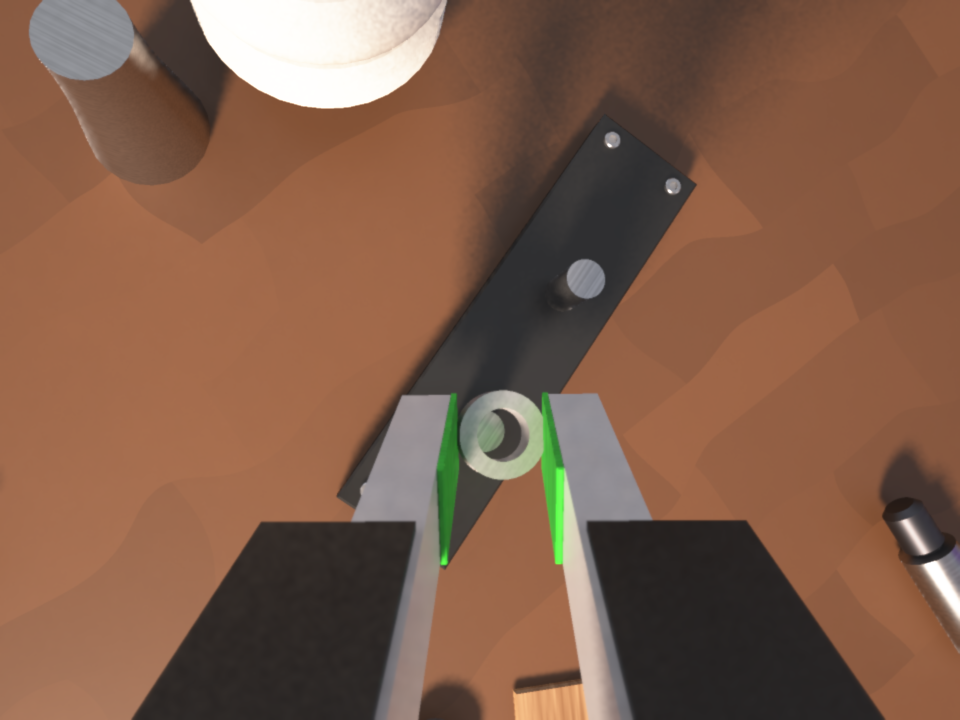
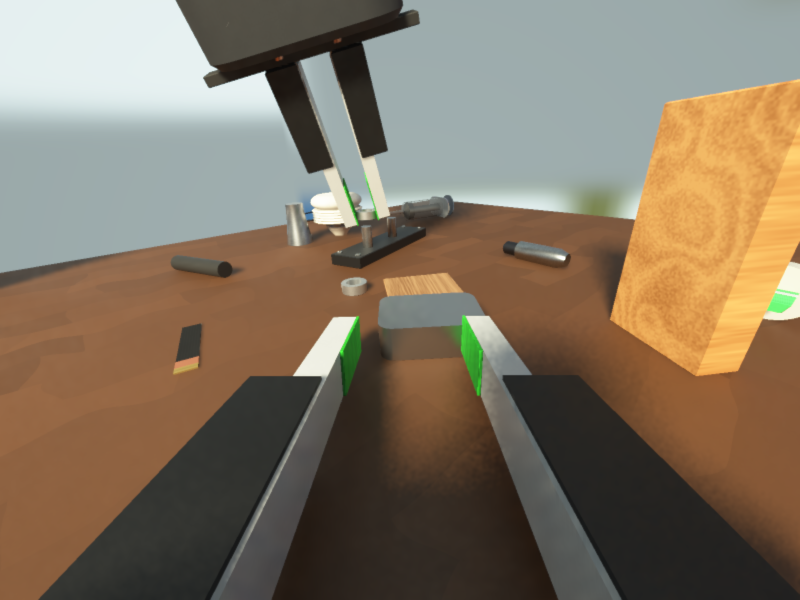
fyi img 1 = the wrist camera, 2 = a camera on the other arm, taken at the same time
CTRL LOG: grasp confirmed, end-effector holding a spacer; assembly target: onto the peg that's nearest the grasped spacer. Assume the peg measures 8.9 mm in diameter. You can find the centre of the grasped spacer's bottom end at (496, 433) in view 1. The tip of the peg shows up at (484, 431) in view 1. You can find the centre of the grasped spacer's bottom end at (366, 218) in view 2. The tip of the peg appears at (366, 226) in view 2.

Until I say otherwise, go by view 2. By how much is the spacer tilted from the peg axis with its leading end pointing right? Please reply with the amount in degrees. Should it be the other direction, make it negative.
0

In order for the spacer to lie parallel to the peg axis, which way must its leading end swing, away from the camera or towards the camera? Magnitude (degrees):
1 degree towards

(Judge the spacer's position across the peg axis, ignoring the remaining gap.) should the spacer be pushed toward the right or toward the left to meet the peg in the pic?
toward the left

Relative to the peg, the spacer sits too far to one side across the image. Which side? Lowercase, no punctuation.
right

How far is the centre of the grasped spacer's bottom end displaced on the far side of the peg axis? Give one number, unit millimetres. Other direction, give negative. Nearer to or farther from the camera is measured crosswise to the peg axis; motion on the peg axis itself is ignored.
-0.5
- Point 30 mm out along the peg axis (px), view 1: (516, 433)
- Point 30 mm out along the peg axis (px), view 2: (362, 190)
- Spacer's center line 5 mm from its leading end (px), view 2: (366, 212)
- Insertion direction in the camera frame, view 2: [0.05, 0.91, 0.42]
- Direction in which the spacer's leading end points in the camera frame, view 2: [0.05, 0.90, 0.44]
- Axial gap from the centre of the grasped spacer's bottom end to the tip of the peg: 6.9 mm
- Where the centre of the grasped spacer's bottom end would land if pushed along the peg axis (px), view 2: (367, 226)
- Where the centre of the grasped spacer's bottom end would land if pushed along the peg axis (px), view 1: (490, 433)
